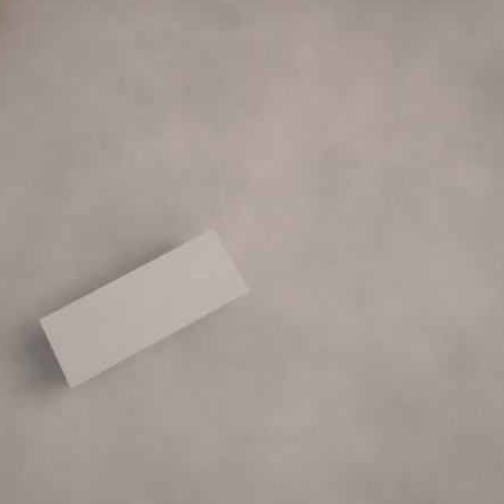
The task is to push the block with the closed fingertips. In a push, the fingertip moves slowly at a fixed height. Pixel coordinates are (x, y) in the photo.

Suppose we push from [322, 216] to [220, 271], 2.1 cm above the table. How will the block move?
It slides along with almost no turn.
